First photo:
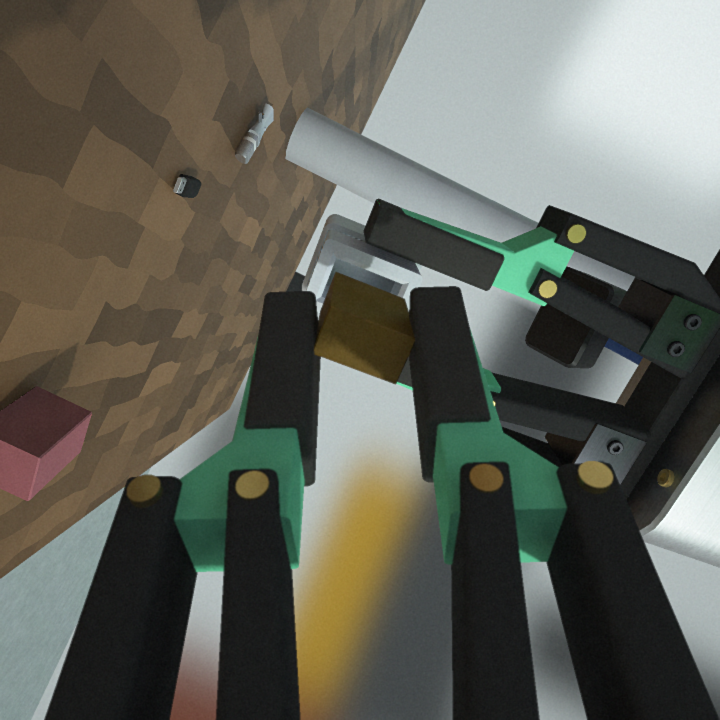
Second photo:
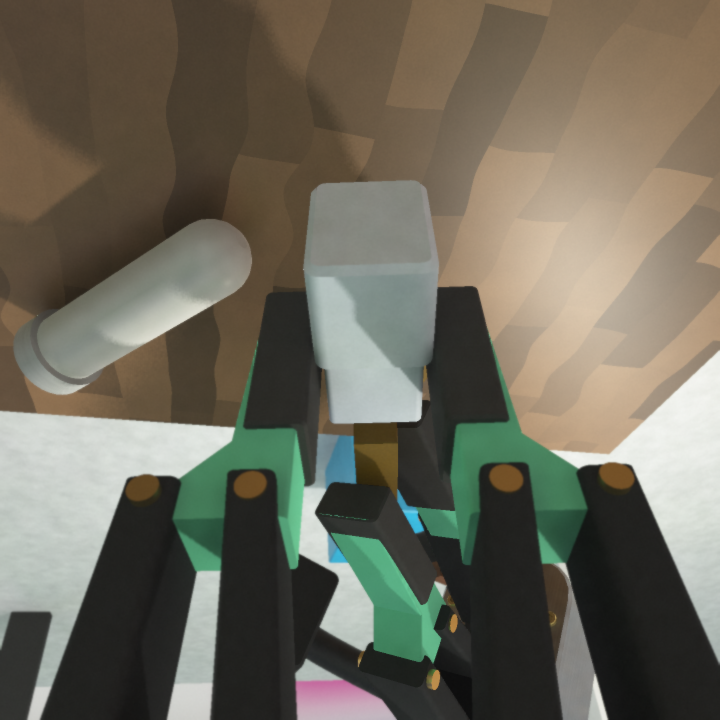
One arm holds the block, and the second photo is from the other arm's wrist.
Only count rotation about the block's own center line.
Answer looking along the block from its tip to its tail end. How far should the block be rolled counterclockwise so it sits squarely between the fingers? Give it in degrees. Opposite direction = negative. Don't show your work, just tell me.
-24
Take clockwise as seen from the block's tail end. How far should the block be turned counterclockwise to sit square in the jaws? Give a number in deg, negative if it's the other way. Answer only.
+24
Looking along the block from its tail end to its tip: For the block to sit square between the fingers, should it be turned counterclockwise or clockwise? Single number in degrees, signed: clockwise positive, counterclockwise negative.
-24
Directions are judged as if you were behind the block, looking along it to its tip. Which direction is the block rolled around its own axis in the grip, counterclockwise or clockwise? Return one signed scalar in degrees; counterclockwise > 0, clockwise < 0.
-24
